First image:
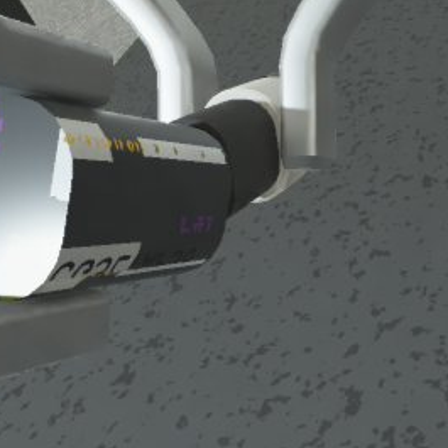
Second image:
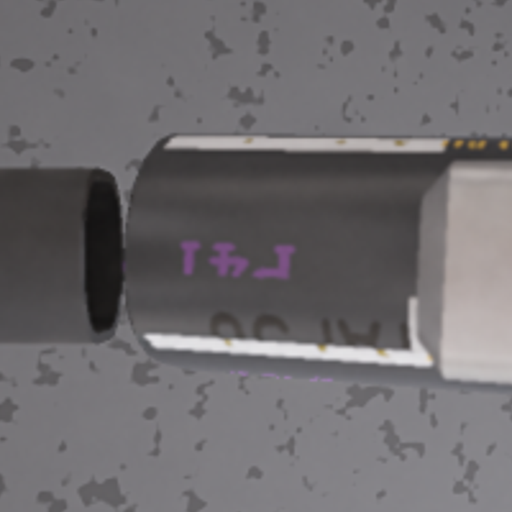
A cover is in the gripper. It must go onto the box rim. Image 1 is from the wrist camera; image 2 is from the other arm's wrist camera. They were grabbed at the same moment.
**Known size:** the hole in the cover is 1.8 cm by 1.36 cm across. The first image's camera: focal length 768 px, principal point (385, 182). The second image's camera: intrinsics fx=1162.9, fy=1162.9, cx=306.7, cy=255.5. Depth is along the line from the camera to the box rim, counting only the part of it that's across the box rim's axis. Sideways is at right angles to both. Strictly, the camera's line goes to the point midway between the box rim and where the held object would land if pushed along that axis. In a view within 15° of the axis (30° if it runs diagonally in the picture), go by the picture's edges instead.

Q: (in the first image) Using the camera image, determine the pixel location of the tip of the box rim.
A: (192, 174)
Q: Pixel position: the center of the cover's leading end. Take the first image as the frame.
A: (177, 198)
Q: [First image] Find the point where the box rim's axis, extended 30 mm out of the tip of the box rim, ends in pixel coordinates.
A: (74, 238)
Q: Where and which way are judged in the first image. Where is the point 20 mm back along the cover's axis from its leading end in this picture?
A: (88, 198)
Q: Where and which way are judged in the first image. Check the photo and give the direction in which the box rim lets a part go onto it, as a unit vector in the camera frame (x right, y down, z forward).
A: [0.23, -0.26, 0.94]
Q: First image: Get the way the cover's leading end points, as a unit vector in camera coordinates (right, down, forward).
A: [0.28, 0.02, 0.96]
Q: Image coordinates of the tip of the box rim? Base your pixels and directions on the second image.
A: (104, 255)
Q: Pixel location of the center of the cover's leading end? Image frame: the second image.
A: (183, 255)
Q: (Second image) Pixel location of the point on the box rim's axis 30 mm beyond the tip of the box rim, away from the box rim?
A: (499, 255)
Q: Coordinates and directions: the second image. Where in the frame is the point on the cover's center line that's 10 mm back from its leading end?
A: (306, 261)
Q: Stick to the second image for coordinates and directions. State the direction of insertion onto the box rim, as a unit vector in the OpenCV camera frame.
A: [-1.00, 0.00, 0.01]
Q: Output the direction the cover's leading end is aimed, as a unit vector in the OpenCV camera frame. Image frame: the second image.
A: [-0.96, -0.04, 0.29]
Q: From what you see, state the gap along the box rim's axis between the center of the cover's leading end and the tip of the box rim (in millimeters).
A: 6
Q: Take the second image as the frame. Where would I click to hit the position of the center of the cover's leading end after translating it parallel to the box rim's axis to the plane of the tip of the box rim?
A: (109, 255)
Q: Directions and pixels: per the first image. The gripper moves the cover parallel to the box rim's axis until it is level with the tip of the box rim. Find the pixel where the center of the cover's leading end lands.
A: (195, 188)
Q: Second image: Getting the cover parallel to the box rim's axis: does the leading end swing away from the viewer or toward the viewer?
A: toward
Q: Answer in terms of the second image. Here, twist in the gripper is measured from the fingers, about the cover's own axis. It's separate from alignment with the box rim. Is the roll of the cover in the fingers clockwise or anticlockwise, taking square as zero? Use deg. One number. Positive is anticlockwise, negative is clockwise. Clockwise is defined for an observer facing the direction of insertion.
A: -9
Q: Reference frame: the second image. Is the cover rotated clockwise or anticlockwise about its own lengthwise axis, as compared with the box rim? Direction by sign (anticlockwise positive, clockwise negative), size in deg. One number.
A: -11
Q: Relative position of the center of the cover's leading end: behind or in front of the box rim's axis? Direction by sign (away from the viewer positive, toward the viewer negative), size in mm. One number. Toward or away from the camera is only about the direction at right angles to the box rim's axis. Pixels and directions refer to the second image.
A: 2
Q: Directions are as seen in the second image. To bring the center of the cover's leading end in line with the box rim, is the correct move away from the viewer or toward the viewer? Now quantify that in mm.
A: 2 mm toward
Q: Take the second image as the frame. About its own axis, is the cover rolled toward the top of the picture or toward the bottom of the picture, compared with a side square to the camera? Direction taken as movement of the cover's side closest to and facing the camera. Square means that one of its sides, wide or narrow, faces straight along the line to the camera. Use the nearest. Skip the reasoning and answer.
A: up
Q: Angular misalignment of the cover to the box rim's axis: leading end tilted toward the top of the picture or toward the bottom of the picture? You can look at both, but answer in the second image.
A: up
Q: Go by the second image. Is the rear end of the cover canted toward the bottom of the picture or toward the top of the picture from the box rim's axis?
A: down
